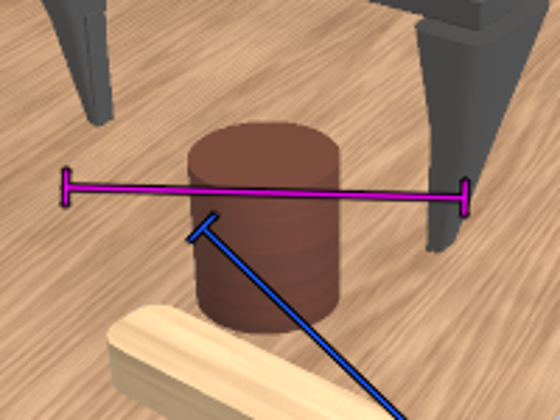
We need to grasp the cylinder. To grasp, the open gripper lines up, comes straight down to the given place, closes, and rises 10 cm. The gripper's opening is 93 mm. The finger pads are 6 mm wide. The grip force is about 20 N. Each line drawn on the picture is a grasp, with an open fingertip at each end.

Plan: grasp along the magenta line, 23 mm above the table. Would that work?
Yes
